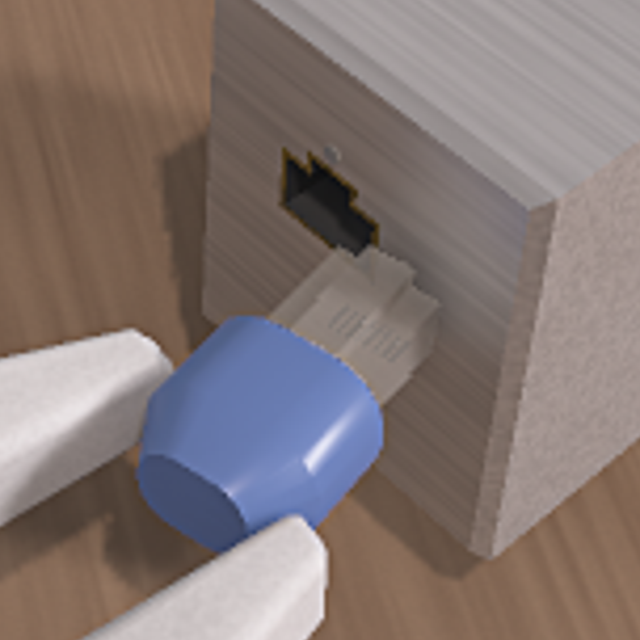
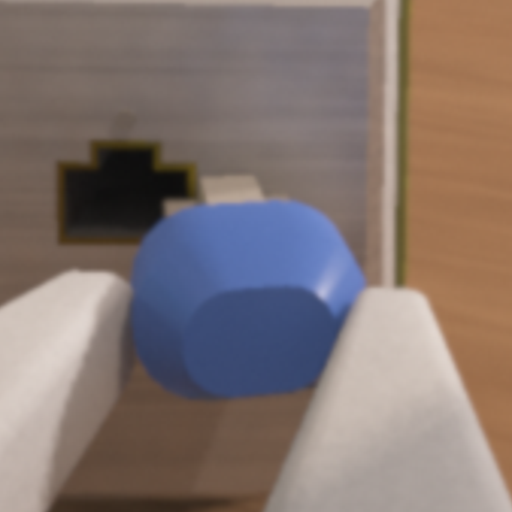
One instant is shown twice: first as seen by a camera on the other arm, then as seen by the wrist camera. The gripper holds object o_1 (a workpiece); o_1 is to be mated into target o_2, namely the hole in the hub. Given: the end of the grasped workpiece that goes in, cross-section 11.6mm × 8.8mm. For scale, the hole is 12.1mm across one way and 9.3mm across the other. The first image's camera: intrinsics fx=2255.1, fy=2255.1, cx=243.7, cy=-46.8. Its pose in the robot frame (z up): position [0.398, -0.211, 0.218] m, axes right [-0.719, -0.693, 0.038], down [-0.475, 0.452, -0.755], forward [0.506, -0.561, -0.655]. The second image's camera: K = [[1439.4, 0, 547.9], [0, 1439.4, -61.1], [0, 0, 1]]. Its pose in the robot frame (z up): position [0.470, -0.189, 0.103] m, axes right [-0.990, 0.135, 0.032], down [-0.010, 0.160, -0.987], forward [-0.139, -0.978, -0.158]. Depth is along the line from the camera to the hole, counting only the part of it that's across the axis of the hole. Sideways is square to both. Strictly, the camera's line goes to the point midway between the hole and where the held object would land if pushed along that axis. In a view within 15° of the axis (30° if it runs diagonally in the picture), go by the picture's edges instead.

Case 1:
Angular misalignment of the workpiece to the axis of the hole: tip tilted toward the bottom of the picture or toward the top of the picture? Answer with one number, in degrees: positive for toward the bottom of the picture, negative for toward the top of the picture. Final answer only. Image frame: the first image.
-8

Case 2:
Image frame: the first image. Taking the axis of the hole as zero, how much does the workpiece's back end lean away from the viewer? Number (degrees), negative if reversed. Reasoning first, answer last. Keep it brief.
If it were straight, the workpiece would be seen about 60° from end-on
It's seen about 49° from end-on
Its back end leans 60 - 49 = 11° toward the viewer, so its tip points away from the viewer
Final answer: -11

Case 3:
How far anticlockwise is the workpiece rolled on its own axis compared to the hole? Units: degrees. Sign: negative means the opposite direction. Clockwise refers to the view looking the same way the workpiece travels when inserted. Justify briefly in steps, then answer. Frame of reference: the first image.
Across its tip, its midline runs from (335, 269) to (437, 325)
Matched to the hole, that would run from (335, 269) to (437, 325)
So it's rolled about 0°
Final answer: 0

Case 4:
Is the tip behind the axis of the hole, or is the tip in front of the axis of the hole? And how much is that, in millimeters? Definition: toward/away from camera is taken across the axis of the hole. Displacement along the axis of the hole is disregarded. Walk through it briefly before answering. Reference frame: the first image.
The first image: tip at (386, 297), hole at (328, 214)
The second image: tip at (226, 231), hole at (127, 203)
Let g be the gap along the axis, d the offset away from the first image's camera, and s the offset downward in the first image
s ≈ 9.6 mm
In the first image it looks -0.2 mm out along the axis: 0.86 g + 0.5 d - 0.01 s = -0.2
In the second image it looks -2.4 mm out along the axis: 0.39 g + 0.92 d - 0.02 s = -2.4
Solving: g = 1.7 mm, d = -3.1 mm
Final answer: In front, 3.1 mm
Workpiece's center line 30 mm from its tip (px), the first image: (205, 489)
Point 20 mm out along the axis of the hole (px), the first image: (174, 318)
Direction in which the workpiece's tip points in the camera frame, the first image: [0.56, -0.45, 0.69]
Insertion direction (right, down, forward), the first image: [0.74, -0.42, 0.53]
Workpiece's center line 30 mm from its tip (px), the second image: (257, 331)
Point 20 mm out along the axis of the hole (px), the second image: (75, 284)
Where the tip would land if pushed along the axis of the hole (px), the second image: (229, 225)
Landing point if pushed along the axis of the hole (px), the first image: (398, 288)
